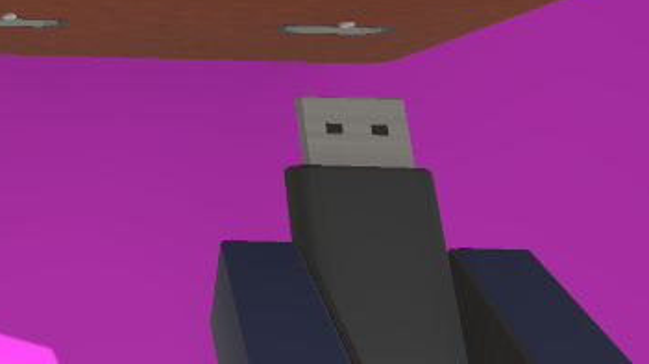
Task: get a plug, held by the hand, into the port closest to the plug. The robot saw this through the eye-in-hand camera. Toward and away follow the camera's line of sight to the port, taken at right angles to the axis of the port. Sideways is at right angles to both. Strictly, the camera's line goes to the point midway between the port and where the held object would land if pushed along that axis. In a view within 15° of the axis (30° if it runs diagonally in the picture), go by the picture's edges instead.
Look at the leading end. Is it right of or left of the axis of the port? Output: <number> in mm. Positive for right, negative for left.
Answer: +0.3
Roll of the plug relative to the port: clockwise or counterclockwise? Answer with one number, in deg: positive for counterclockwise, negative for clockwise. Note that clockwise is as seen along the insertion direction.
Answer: -1.9
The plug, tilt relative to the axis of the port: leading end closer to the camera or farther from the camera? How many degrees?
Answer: 0.0 deg
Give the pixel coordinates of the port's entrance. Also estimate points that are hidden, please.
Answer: (333, 30)
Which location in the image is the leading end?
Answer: (345, 98)
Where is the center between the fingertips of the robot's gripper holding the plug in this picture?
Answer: (367, 289)
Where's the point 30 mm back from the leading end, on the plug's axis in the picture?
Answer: (382, 348)
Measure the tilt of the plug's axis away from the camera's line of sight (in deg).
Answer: 83.5 deg
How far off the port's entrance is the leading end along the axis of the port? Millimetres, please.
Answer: 9.7 mm
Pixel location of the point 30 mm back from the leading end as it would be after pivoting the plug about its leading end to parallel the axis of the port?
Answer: (382, 348)
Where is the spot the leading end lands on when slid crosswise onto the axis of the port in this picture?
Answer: (343, 99)
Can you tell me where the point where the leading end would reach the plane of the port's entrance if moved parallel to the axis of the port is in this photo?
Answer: (334, 29)
